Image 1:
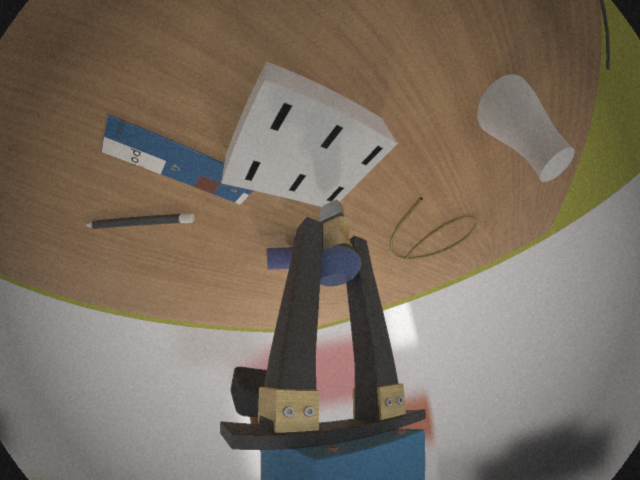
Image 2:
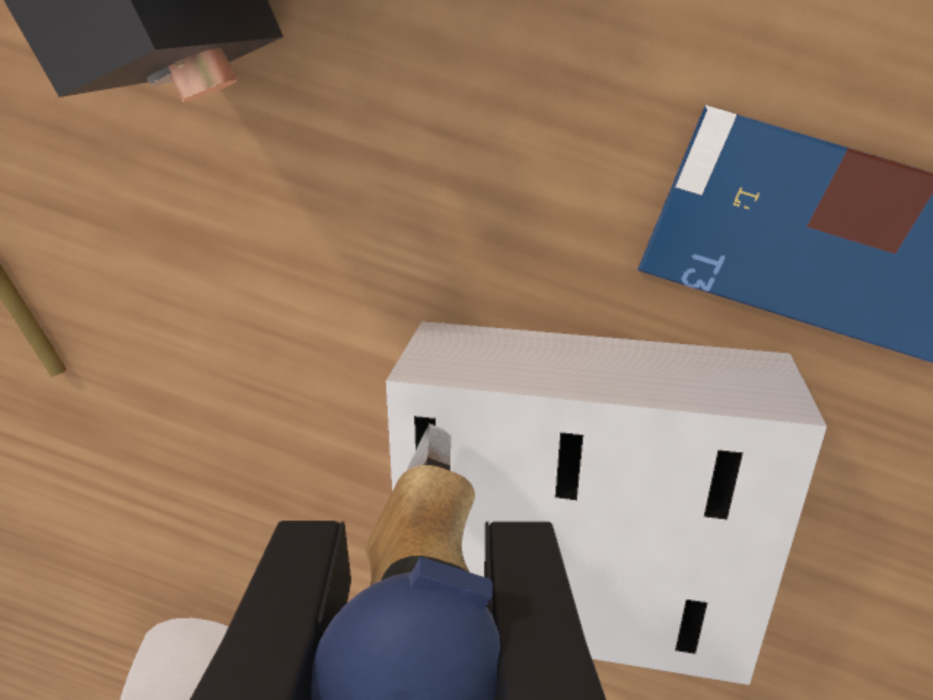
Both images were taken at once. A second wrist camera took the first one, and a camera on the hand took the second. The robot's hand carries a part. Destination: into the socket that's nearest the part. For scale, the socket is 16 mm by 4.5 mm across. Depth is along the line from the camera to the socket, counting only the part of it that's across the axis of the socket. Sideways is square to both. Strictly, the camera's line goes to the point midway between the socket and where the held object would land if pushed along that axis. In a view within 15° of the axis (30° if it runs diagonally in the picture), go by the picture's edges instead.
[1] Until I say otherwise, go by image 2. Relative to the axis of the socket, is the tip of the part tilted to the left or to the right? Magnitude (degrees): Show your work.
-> Tip at x=425, y=447
50 mm back along its center line: x=404, y=684
If it were straight, that would be at x=330, y=670
The difference has a component of 73.5 px to the right
At about 7.75 px/mm, that's 73.5 / 7.75 = 9.5 mm
Its back end leans asin(9.5 / 50) = 11° that way, so its tip points to the left
=> left, 11°

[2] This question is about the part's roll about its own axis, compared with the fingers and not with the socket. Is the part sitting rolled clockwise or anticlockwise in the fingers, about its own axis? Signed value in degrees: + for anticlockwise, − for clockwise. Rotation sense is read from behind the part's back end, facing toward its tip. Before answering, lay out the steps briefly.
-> Across its tip, its midline runs from x=418, y=444 to x=432, y=449
Square in the fingers, that would run from x=418, y=446 to x=433, y=447
So it's rolled about 24° clockwise
=> -24

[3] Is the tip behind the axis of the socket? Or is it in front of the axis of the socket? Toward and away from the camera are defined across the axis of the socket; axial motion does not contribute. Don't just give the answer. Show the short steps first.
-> Image 2: tip at x=425, y=447, socket at x=425, y=450
Image 1: tip at x=331, y=203, socket at x=335, y=194
Let g be the gap along the axis, d the offset away from image 2's camera, and s the offset to the right in image 2
s ≈ -0.3 mm
In image 2 it looks -0.5 mm out along the axis: 0.62 g + 0.78 d = -0.5
In image 1 it looks 5.5 mm out along the axis: 0.78 g - 0.28 d - 0.56 s = 5.5
Solving: g = 5.1 mm, d = -4.7 mm
=> in front

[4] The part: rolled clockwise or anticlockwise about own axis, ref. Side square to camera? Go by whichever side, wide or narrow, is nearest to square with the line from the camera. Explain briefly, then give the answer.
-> Across its tip, its midline runs from x=418, y=444 to x=432, y=449
Square to the camera, that would run from x=418, y=446 to x=433, y=447
So it's rolled about 18° clockwise
=> clockwise

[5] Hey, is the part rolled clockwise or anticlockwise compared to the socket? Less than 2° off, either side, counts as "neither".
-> clockwise

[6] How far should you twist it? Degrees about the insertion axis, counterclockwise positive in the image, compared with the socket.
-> +24
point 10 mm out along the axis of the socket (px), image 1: x=338, y=205
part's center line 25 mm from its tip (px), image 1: x=332, y=233
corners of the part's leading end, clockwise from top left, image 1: x=323, y=205, x=336, y=199, x=339, y=201, x=325, y=207
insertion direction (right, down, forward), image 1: [-0.15, -0.87, 0.47]
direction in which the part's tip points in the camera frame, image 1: [0.00, -0.81, 0.59]
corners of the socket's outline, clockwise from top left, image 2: x=414, y=415, x=435, y=418, x=437, y=482, x=416, y=480
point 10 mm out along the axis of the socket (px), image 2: x=413, y=480
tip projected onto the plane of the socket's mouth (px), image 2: x=432, y=432
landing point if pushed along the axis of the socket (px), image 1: x=329, y=197
